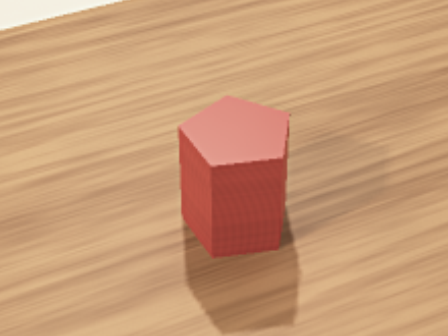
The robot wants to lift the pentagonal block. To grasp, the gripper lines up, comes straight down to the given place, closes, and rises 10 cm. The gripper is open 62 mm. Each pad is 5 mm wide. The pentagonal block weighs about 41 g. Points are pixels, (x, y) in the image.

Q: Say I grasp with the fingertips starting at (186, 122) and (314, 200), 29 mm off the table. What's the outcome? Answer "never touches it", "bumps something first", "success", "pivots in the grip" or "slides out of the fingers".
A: success
